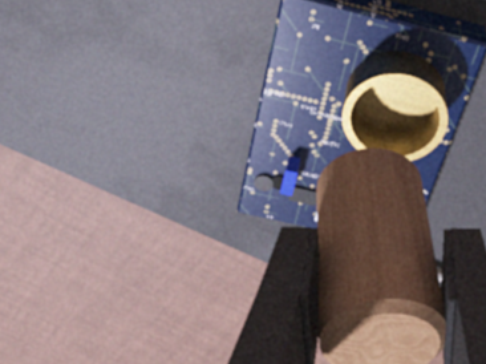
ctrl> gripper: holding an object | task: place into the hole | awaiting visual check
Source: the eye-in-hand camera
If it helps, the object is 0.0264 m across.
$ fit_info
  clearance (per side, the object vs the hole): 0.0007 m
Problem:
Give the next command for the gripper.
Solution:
Tilt the object's rear end 6 degrees left and 5 degrees towards the camera, pivoting on its tip. Move the object 6.4 mm right and 8.8 mm away from the camera. Then push it straight in.
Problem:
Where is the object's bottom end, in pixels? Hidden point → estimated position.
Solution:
[369, 182]
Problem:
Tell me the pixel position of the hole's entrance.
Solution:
[395, 120]
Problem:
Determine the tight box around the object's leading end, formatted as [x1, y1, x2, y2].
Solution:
[324, 148, 412, 213]
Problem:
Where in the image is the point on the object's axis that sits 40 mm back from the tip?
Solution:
[381, 312]
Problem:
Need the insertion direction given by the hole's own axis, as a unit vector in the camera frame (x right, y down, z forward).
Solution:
[0.00, -0.55, 0.83]
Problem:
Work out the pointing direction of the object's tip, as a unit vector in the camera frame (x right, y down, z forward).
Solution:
[-0.10, -0.63, 0.77]
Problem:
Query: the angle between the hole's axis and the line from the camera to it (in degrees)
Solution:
33 degrees
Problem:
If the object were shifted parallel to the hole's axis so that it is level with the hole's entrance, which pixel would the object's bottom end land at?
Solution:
[375, 94]
